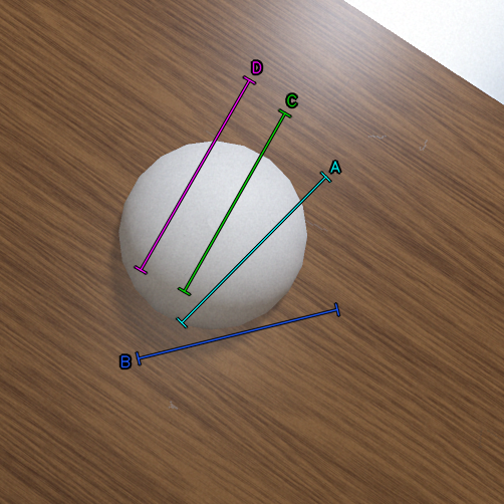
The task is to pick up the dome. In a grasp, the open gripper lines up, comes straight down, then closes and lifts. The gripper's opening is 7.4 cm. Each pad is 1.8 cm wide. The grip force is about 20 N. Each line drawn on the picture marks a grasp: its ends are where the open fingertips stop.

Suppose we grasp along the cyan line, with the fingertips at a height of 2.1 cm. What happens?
It slips out of the fingers as they lift.
